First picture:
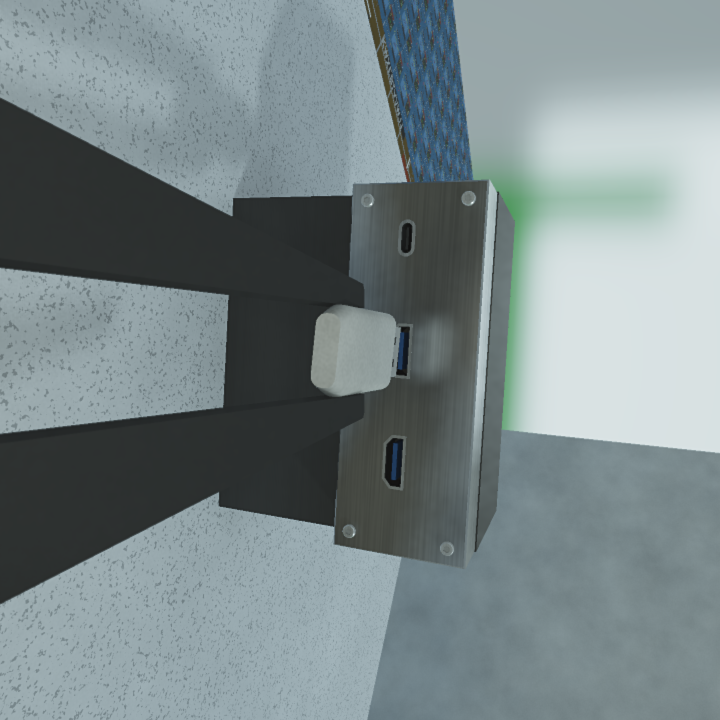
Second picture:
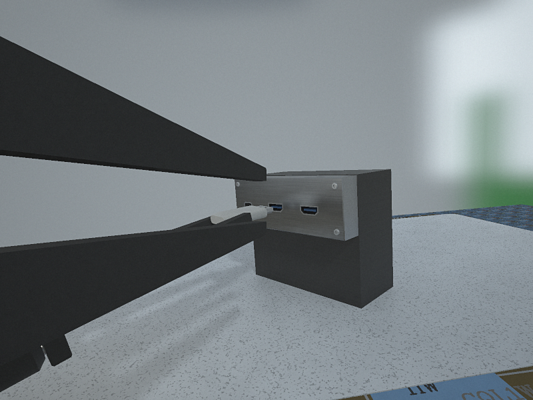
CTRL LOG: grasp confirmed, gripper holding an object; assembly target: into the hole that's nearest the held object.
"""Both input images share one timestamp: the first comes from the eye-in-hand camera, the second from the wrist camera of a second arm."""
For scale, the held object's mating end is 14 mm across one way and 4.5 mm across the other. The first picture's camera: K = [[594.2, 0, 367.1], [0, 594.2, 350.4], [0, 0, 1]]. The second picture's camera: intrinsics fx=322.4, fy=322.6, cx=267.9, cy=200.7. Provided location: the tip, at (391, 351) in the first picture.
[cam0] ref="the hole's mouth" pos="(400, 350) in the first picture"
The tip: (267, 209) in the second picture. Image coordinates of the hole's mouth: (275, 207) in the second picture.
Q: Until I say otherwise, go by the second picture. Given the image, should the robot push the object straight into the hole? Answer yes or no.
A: No. Twist the object 2° counterclockwise, as seen from its tail end. Then guide it straight in.
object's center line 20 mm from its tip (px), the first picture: (367, 351)
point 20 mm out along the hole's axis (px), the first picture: (379, 351)
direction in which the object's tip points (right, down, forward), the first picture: [0.34, 0.00, 0.94]
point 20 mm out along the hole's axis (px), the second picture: (256, 211)
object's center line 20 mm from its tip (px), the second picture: (247, 213)
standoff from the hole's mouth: 9 mm
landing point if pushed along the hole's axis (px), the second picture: (275, 207)
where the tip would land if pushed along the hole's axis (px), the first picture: (400, 350)
